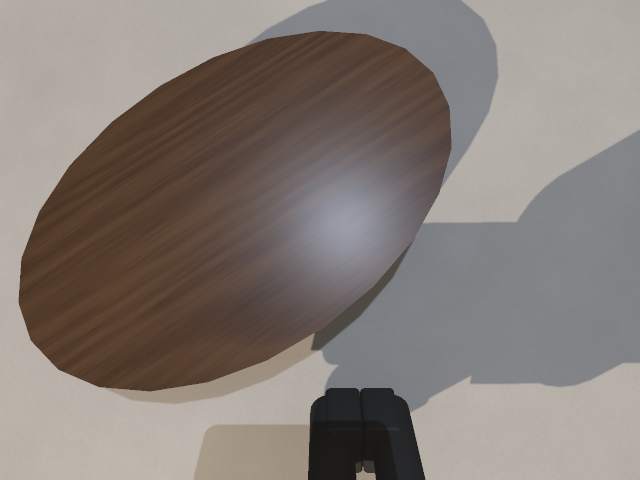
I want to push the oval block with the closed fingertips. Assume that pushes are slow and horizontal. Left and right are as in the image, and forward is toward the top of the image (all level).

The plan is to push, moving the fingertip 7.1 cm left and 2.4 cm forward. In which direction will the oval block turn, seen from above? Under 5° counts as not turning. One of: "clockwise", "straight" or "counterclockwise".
clockwise
